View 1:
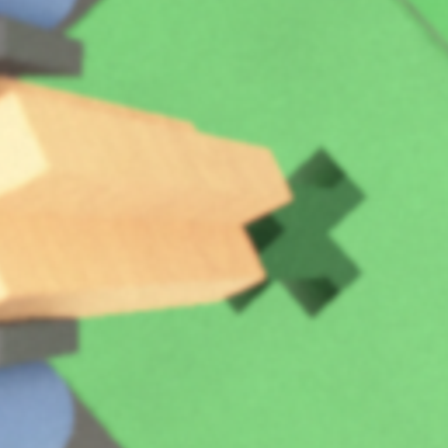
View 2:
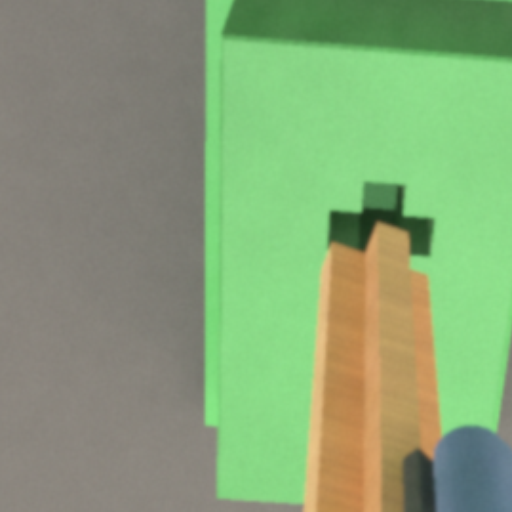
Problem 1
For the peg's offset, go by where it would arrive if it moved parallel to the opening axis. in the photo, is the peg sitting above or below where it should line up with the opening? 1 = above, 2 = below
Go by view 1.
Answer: 1
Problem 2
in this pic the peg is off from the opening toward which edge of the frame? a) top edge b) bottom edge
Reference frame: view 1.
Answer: a
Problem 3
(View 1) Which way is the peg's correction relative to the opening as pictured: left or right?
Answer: Right
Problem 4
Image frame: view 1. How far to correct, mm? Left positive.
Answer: -2.9 mm
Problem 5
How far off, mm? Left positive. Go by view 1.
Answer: 2.9 mm
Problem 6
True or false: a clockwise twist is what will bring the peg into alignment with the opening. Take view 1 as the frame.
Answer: False
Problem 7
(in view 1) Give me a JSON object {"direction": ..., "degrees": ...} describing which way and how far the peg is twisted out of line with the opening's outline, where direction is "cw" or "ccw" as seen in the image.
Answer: {"direction": "cw", "degrees": 16}
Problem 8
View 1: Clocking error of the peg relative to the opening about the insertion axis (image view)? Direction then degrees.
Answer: CW 16 deg
